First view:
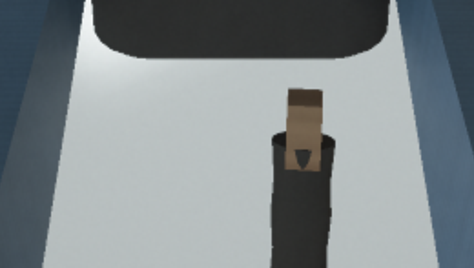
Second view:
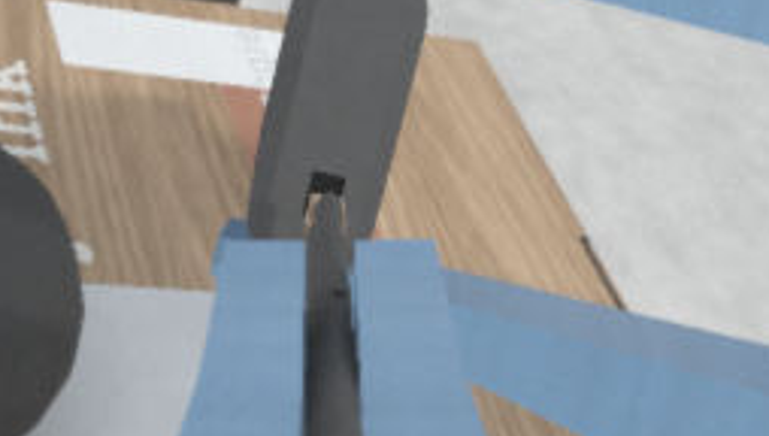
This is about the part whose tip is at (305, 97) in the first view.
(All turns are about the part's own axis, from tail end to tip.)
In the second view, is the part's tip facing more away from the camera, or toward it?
away
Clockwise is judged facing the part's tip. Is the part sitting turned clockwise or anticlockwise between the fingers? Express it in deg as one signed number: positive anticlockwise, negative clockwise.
9.7
